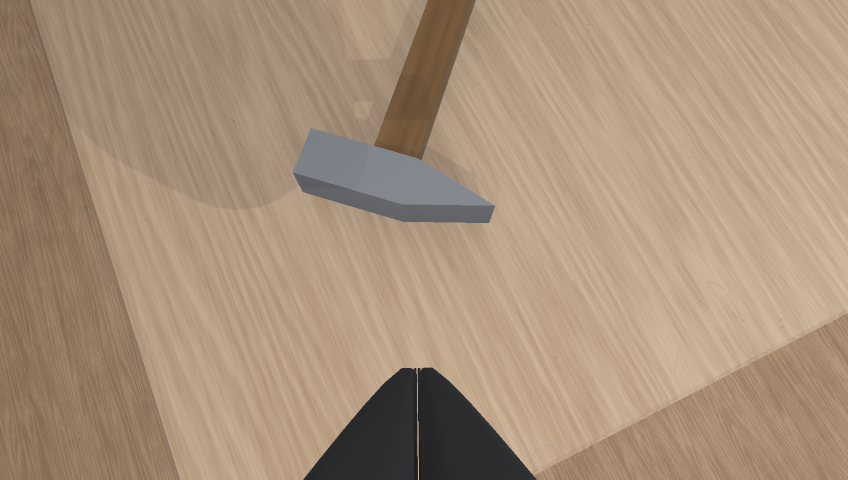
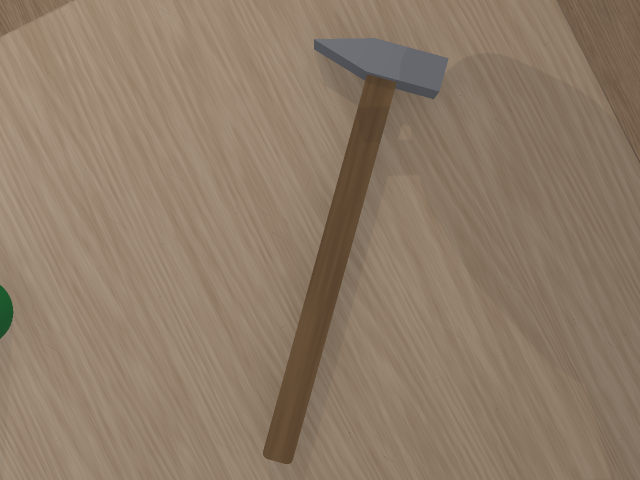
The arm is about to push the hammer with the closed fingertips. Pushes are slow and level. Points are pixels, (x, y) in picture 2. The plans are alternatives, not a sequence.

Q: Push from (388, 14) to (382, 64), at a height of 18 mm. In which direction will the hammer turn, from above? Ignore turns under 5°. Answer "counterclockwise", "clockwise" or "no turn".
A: no turn

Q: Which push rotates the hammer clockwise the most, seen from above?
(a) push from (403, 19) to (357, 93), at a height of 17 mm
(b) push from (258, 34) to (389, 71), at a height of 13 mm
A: (b)

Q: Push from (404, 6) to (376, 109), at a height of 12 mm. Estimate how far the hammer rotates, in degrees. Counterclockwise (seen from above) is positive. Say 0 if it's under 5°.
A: 0

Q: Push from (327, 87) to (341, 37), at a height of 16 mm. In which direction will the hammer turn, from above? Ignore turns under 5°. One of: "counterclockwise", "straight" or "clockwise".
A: clockwise

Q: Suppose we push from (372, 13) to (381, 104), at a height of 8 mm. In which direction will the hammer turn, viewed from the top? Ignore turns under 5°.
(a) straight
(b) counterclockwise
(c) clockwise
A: a

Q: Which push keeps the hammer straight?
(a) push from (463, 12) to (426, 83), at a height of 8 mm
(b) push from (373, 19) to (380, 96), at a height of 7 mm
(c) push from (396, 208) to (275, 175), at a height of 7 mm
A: (b)
